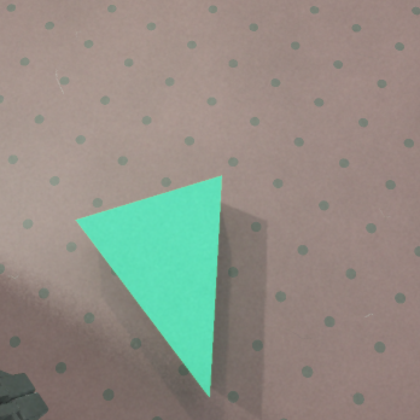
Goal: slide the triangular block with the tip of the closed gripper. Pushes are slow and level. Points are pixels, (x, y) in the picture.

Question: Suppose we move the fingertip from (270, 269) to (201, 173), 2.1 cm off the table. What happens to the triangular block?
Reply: It slides, and turns counterclockwise by about 15° (seen from above).

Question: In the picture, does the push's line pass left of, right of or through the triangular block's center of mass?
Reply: Right of it

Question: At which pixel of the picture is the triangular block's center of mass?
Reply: (171, 266)

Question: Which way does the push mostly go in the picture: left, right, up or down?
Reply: up
